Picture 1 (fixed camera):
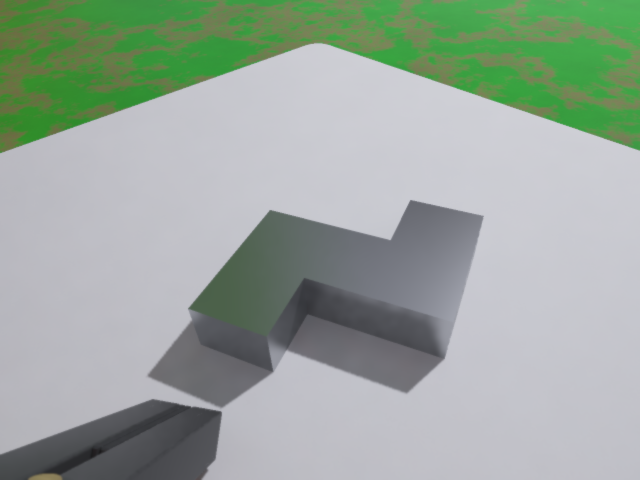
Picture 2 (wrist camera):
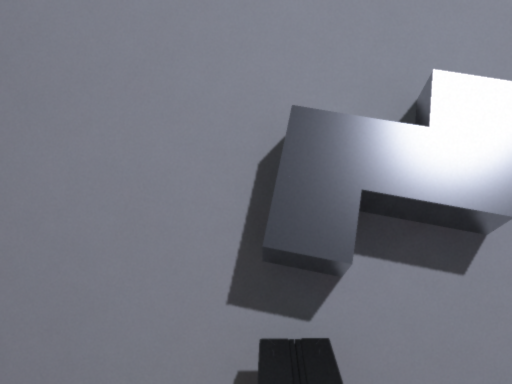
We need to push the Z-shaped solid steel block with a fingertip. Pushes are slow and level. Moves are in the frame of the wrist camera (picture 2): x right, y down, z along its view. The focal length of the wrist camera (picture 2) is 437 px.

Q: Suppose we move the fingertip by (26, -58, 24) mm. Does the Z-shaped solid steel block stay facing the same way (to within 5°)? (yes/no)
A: no
